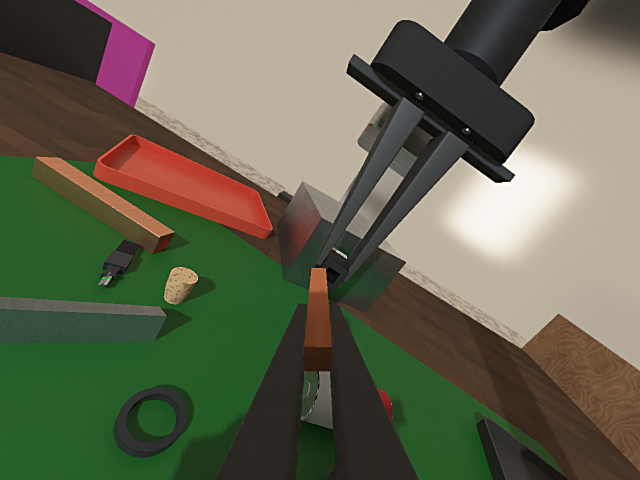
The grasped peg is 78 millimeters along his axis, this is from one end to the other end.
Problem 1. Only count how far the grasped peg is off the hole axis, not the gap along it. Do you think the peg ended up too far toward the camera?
Yes
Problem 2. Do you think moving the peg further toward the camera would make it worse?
Yes
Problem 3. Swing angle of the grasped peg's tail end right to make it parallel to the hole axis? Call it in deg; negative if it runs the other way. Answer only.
-3
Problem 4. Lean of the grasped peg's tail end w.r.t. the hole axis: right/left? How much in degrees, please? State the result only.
right, 3°
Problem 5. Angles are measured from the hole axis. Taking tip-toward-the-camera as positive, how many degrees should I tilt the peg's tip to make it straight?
4 degrees
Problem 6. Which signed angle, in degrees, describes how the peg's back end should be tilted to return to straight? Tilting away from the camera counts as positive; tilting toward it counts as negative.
+4°
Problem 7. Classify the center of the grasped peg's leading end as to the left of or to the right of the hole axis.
left
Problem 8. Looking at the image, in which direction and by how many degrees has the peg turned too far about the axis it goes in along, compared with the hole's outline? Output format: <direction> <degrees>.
counterclockwise 32
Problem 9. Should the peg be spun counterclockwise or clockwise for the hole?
Clockwise
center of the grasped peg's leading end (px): (318, 274)
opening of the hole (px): (331, 275)
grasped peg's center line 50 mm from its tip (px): (318, 315)
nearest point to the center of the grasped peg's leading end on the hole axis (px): (330, 282)
